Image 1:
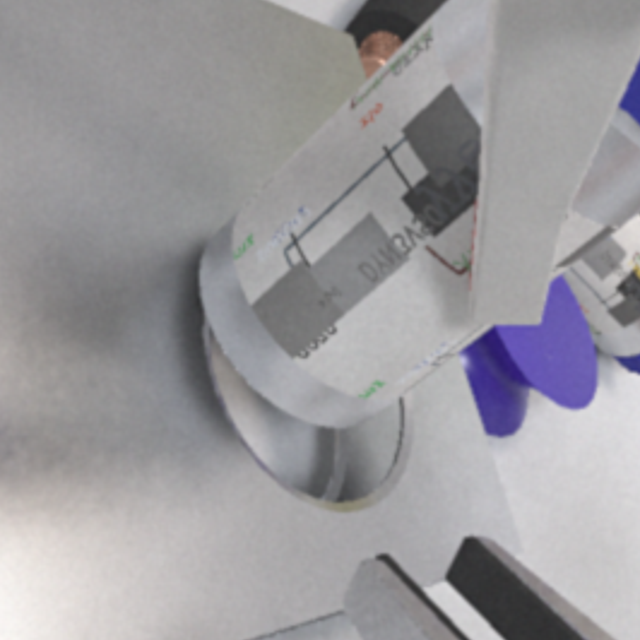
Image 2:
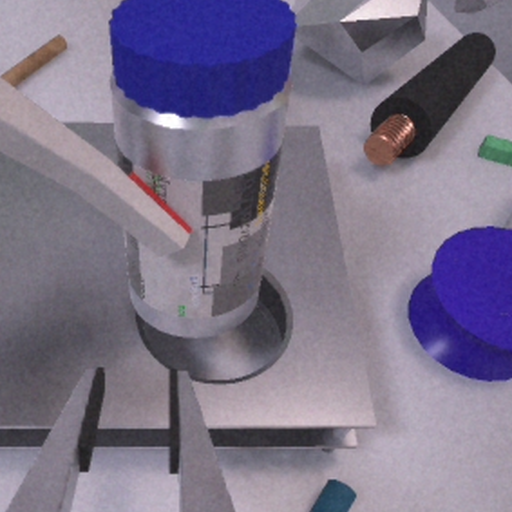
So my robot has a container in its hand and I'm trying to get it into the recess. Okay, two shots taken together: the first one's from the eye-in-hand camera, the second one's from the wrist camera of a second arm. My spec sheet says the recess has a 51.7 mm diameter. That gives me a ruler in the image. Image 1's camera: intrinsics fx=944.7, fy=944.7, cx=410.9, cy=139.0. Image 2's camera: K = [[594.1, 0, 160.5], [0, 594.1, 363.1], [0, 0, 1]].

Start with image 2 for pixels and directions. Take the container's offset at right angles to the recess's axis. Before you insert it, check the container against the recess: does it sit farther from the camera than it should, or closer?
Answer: Farther
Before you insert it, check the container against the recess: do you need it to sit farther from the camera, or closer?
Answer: Closer
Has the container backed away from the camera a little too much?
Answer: Yes
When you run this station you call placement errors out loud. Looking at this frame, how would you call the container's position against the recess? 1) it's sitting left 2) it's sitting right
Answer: 1
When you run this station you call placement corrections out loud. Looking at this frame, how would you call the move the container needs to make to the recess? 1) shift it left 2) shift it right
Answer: 2
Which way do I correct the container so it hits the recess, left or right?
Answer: right
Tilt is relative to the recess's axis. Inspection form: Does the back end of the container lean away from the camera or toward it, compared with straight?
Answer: The back end leans 8° away from the camera.
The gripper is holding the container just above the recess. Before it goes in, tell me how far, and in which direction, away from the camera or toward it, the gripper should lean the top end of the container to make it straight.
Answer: 8 degrees, toward the camera
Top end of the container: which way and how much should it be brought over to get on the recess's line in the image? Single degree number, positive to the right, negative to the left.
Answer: 4°
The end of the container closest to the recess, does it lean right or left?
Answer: It leans right.
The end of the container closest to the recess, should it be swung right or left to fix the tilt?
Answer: It should be swung left.
